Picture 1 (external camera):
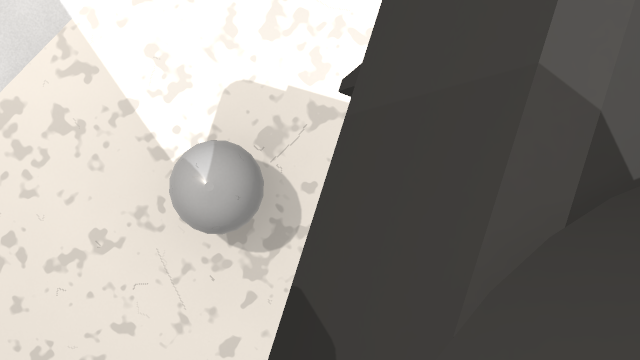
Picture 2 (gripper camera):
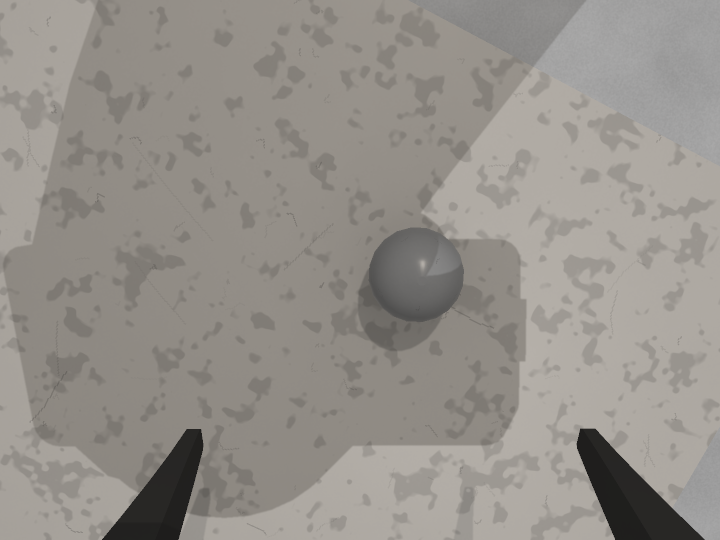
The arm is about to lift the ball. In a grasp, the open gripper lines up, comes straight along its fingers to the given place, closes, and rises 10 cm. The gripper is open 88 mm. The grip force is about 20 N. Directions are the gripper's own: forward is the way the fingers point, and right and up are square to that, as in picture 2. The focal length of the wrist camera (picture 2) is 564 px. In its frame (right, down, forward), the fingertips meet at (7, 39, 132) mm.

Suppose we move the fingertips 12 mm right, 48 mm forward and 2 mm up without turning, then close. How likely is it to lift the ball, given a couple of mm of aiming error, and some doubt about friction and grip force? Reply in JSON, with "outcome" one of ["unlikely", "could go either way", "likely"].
{"outcome": "unlikely"}

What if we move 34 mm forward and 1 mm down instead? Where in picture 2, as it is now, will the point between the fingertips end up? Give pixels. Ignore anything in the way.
(383, 355)

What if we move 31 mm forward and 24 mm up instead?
(387, 283)

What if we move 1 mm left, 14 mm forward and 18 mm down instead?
(381, 451)

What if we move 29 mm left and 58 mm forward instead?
(291, 309)
